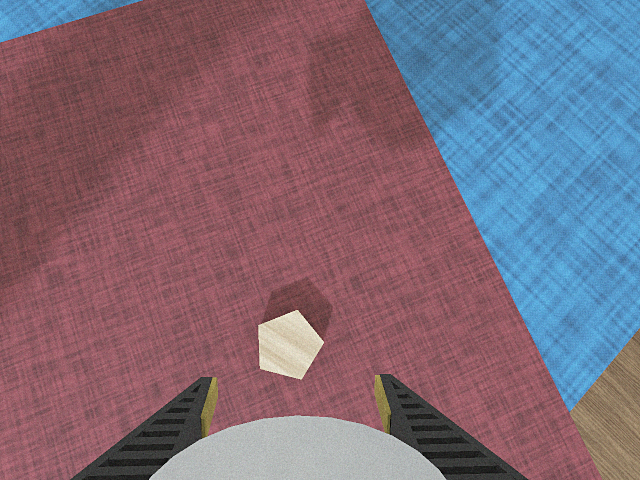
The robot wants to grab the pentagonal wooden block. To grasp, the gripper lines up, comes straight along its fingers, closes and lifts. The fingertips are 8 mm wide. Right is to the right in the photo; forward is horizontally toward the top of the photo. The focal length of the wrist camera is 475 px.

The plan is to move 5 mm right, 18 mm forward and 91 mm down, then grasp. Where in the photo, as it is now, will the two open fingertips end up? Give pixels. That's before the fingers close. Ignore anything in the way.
[254, 341] and [355, 340]

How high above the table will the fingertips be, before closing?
31 mm

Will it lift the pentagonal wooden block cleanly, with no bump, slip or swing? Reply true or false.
false

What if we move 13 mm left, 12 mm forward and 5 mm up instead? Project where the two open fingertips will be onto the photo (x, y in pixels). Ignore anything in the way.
[178, 350] and [338, 348]

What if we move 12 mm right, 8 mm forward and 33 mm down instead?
[260, 361] and [390, 359]

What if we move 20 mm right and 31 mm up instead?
[269, 392] and [456, 389]
